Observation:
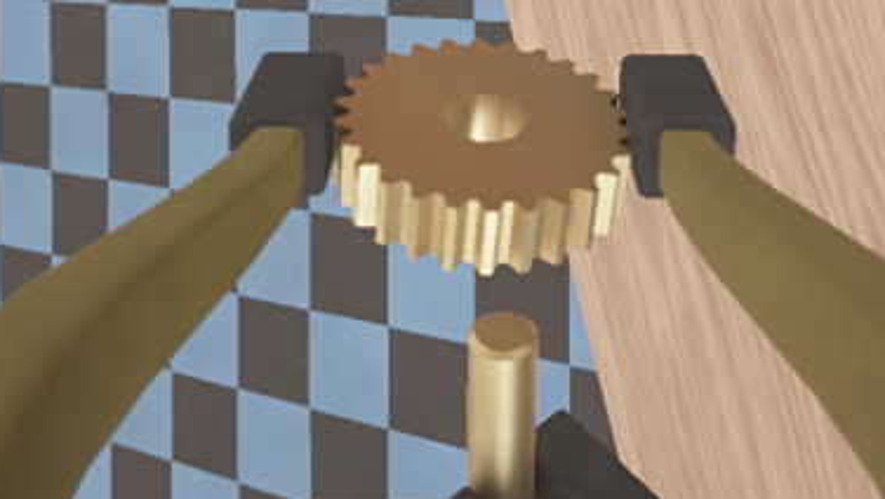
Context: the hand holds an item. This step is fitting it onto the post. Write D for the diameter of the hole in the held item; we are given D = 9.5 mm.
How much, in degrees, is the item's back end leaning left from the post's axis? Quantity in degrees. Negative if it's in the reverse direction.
-3.9
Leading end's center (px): (479, 174)
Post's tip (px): (503, 331)
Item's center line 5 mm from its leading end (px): (482, 139)
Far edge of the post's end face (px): (503, 311)
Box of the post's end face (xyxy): [474, 311, 531, 351]
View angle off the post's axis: 47.7 degrees
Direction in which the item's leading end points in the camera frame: [-0.07, 0.88, 0.47]
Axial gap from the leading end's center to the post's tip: 25.4 mm
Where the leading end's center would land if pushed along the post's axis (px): (478, 339)
